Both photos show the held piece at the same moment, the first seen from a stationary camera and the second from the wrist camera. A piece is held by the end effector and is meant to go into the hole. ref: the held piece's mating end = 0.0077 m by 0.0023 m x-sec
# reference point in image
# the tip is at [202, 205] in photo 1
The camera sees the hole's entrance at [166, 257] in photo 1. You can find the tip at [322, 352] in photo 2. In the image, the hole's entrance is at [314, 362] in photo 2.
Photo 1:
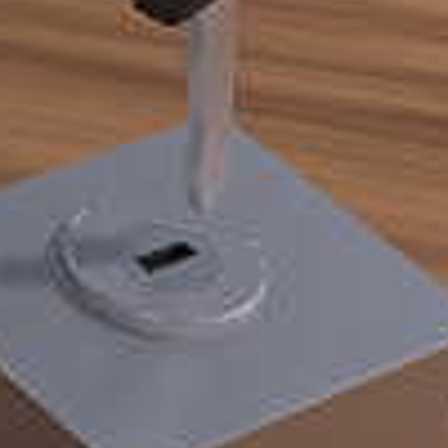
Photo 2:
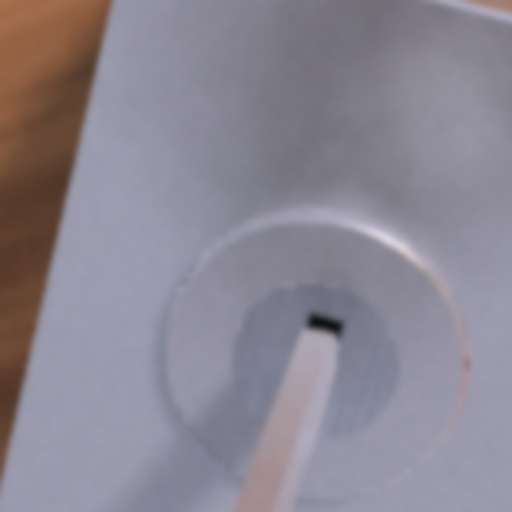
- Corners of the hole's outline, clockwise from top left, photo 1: [132, 260], [182, 241], [198, 254], [148, 273]
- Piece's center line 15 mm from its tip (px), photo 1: [205, 106]
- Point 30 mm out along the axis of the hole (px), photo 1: [216, 49]
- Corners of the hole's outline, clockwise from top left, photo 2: [309, 311], [344, 321], [318, 412], [284, 402]
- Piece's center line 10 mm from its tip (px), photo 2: [295, 430]
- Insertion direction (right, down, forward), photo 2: [0.13, -0.24, 0.96]
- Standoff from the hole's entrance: 0.007 m
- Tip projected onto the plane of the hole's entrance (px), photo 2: [330, 319]
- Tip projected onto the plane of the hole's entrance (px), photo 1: [191, 249]

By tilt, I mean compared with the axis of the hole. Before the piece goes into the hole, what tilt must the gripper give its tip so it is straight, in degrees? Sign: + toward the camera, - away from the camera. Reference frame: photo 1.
+6°

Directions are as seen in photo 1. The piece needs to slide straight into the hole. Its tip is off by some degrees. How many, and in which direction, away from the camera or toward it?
6 degrees, away from the camera.

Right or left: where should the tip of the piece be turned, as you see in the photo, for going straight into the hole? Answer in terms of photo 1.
left

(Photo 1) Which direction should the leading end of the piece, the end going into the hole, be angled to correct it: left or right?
left

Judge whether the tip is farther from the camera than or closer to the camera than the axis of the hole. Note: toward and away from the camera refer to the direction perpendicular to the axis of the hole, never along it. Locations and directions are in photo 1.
Farther

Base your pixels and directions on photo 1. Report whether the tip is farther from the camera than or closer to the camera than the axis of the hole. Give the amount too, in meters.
0.003 m farther

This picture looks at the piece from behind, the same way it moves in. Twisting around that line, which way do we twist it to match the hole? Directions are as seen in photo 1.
Clockwise.

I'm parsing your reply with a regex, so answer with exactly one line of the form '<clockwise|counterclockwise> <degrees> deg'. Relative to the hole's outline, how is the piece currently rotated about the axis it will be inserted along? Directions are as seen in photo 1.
counterclockwise 9 deg

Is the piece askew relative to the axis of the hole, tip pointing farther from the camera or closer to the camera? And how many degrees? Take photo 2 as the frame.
11 deg closer

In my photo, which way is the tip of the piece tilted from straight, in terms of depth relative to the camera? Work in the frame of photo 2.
Toward the camera
